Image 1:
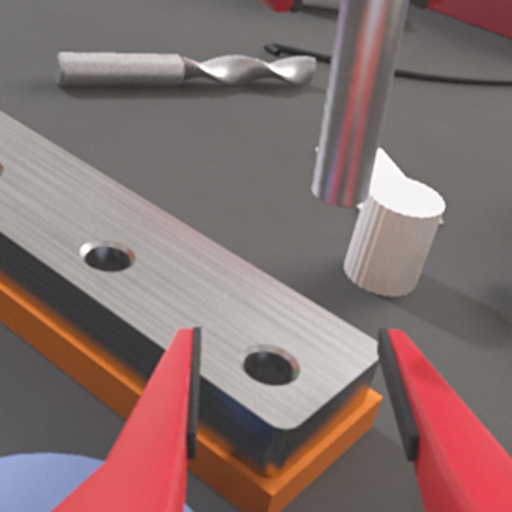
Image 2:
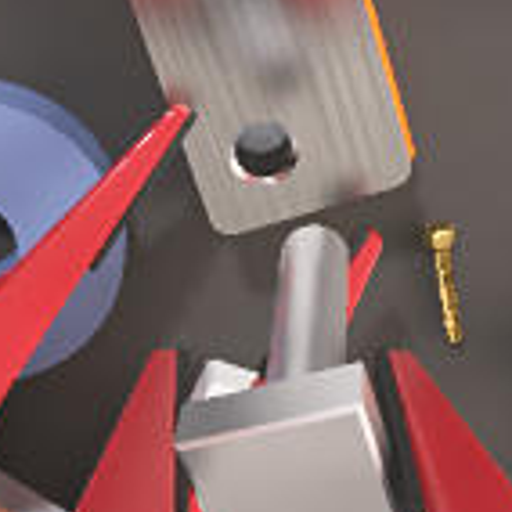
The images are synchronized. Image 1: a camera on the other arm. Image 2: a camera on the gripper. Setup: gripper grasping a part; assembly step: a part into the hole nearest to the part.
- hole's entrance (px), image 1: (269, 364)
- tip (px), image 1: (339, 193)
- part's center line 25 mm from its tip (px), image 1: (368, 33)
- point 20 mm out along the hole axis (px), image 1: (296, 267)
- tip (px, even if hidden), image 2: (314, 253)
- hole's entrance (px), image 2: (263, 153)
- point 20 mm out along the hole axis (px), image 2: (271, 211)
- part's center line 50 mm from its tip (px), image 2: (295, 496)
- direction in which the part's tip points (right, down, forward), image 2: [0.12, -0.45, 0.88]
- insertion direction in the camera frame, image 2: [0.00, -0.46, 0.89]
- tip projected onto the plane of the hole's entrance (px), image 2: (295, 152)
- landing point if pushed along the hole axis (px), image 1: (292, 357)
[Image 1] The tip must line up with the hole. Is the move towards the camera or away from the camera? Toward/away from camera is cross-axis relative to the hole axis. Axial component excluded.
towards
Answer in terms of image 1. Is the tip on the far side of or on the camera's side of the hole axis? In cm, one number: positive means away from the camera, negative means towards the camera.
0.3
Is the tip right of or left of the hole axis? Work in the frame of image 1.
right
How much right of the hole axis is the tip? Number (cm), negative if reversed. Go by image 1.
0.3
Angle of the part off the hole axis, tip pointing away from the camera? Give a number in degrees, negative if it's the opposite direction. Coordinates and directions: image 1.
4.7
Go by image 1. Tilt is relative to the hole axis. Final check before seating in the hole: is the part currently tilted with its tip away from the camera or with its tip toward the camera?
It is tilted with its tip 4.7° away from the camera.
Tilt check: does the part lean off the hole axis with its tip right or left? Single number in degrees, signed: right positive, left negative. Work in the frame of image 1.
5.1
